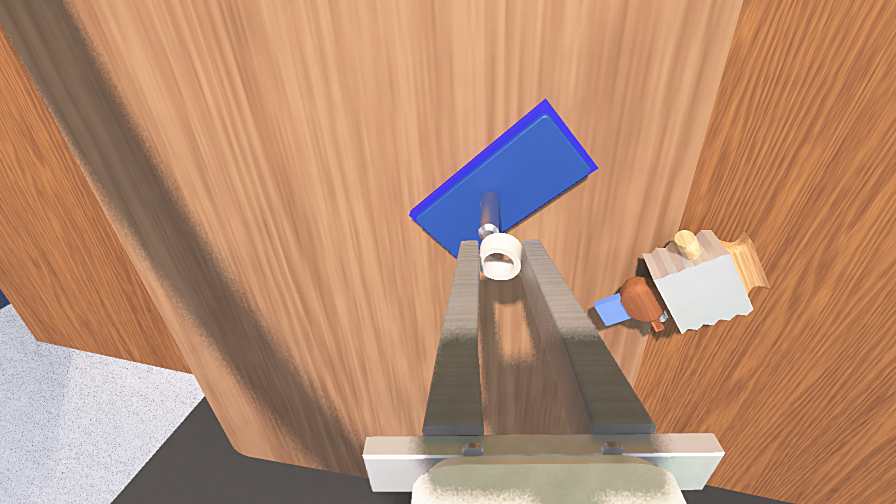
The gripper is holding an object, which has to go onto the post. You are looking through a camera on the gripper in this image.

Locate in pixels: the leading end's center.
(501, 249)
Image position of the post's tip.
(488, 235)
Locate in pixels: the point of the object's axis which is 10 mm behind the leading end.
(498, 263)
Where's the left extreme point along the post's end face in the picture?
(482, 235)
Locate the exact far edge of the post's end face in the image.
(488, 240)
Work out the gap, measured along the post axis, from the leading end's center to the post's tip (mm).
1.7
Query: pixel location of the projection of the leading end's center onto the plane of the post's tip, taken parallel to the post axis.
(501, 247)
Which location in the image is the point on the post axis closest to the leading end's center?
(488, 237)
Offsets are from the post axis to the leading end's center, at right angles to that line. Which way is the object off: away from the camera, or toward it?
away
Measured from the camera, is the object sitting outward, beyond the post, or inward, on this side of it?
Outward
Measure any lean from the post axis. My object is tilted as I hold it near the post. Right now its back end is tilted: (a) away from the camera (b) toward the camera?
a
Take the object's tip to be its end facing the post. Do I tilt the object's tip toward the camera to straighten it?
No.
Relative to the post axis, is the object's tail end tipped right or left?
left
